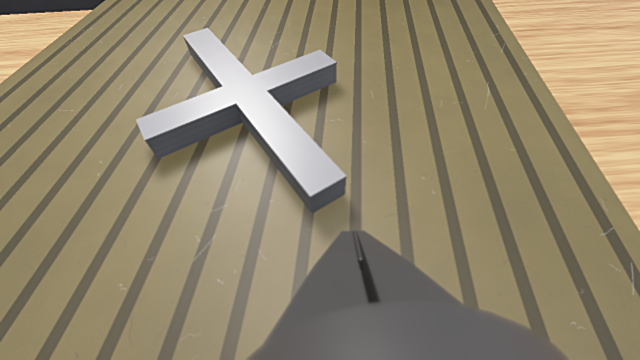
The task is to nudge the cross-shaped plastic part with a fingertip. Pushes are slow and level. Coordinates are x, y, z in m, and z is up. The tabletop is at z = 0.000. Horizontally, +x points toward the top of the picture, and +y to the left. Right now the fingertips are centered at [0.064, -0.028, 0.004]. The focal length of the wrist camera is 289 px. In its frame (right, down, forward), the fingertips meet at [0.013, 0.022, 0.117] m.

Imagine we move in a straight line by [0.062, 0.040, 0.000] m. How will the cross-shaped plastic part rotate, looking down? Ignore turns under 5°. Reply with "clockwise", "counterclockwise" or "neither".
neither

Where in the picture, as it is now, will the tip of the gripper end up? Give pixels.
[269, 131]

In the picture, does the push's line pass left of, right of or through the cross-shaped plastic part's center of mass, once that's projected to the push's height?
Through it

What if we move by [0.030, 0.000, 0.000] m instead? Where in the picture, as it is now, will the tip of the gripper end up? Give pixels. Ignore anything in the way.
[348, 177]

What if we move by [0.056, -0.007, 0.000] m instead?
[358, 137]

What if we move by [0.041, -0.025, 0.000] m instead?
[398, 158]

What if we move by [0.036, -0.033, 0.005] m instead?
[419, 158]
